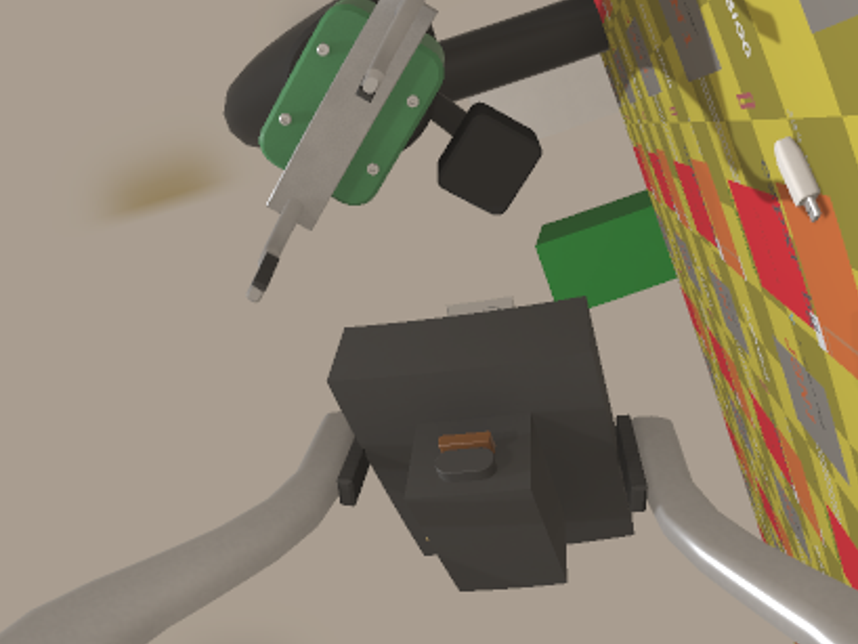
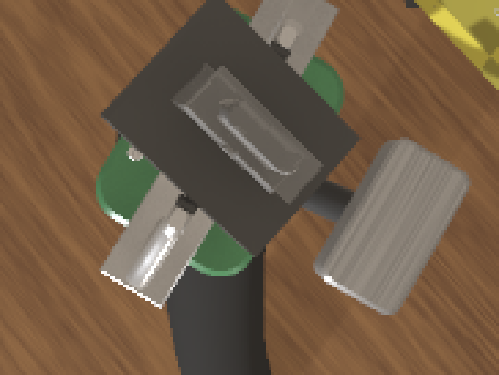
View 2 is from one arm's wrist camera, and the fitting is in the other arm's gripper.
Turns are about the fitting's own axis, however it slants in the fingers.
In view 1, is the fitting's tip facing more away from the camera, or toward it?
Away
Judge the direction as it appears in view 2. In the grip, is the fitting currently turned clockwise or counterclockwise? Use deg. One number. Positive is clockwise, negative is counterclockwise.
+12
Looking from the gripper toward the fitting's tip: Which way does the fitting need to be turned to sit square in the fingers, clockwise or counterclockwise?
Clockwise
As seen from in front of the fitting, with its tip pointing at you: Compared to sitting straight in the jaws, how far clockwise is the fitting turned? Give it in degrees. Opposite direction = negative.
+12
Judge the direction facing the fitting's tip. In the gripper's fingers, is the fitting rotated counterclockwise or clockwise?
Clockwise
